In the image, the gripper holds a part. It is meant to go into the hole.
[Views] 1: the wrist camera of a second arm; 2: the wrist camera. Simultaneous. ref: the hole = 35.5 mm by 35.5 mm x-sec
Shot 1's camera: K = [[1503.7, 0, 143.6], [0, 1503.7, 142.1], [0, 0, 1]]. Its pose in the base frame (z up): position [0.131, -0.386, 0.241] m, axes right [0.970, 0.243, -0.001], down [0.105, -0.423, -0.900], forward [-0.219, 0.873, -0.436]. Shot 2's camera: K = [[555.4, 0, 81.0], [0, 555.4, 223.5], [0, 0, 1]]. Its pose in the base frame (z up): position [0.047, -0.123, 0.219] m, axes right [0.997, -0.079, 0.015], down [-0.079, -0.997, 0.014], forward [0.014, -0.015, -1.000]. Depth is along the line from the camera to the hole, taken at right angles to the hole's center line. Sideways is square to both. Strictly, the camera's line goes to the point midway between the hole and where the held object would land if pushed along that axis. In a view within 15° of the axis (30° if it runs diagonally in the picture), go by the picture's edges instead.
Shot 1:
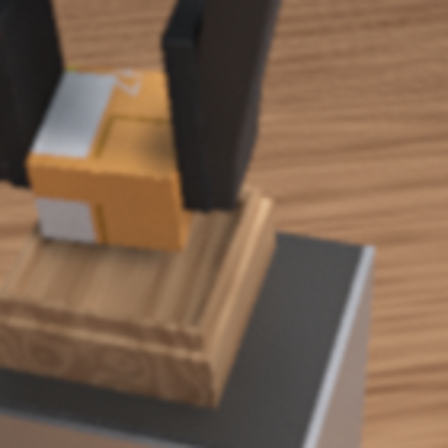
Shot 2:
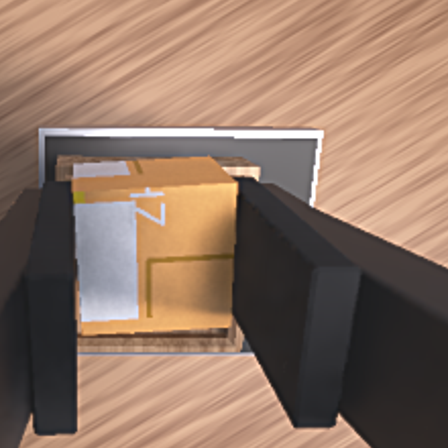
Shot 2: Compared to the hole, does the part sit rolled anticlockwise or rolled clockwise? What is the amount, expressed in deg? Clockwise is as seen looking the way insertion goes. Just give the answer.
Anticlockwise, 4°

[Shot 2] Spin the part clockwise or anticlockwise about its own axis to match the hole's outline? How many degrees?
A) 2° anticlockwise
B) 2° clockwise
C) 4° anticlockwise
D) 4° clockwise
D

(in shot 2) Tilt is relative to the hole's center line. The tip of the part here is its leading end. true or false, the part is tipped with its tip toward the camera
true

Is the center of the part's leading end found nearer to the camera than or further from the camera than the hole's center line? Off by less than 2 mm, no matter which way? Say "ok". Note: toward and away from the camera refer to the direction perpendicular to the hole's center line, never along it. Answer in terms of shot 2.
Nearer

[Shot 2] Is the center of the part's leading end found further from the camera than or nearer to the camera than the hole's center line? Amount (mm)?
Nearer, 11.8 mm

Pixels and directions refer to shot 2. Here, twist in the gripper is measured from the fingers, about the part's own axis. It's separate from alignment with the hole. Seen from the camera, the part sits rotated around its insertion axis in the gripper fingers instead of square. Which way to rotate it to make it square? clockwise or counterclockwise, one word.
clockwise

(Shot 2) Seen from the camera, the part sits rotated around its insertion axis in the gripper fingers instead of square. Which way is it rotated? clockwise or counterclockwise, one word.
counterclockwise
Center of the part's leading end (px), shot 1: (130, 192)
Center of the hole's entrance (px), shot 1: (131, 240)
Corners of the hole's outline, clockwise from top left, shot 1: (78, 169), (242, 195), (191, 321), (15, 289)
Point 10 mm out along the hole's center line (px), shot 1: (127, 203)
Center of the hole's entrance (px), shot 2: (156, 269)
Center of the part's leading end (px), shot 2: (142, 224)
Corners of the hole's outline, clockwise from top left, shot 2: (78, 192), (242, 193), (228, 340), (77, 340)
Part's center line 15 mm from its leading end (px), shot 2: (151, 251)
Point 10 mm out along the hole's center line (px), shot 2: (163, 286)
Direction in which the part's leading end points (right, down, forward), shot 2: [-0.01, -0.34, 0.94]
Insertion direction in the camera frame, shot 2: [-0.01, -0.28, 0.96]
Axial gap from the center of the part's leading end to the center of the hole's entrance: 2.0 mm
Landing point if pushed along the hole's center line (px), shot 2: (141, 221)
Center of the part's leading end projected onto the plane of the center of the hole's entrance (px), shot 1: (131, 200)
